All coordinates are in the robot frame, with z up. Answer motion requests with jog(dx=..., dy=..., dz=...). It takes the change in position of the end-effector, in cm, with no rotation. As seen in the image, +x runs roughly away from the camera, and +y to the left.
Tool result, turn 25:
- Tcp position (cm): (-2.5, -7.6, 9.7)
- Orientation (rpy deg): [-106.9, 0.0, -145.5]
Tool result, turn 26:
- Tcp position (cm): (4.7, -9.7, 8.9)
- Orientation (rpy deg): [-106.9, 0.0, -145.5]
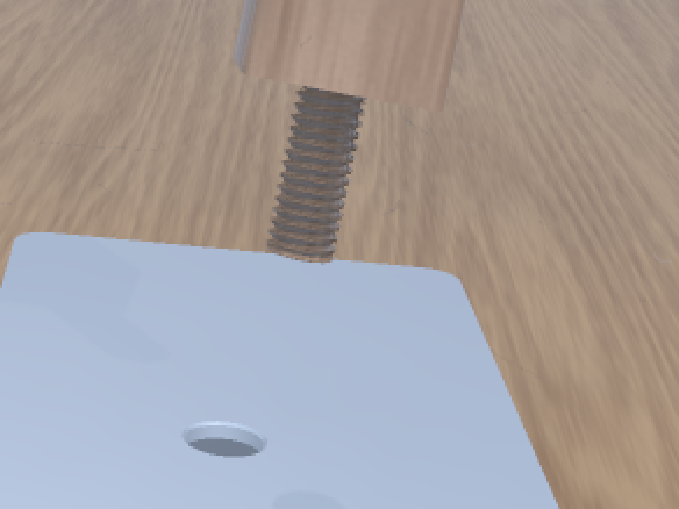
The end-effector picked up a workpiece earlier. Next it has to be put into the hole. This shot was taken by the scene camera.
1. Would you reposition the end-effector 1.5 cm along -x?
jog(dx=-1.5, dy=0.0, dz=0.0)
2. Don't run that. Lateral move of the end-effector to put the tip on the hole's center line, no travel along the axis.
jog(dx=-0.2, dy=0.6, dz=0.0)
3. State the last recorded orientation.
[-106.9, 0.0, -145.5]
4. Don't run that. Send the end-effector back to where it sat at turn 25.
jog(dx=-7.2, dy=2.1, dz=0.8)
